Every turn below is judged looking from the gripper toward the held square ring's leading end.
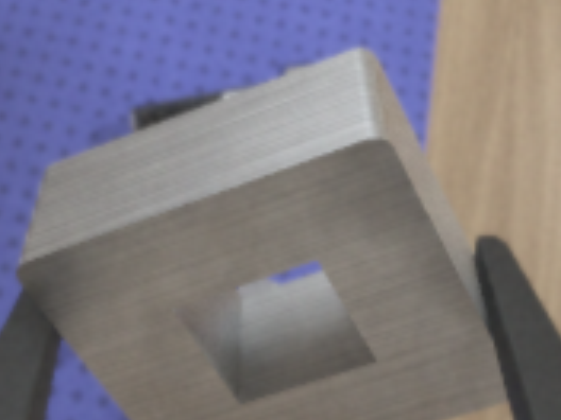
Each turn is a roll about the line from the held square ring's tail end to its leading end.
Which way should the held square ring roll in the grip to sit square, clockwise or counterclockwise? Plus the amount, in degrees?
clockwise, 24 degrees

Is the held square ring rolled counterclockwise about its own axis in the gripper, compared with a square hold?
yes
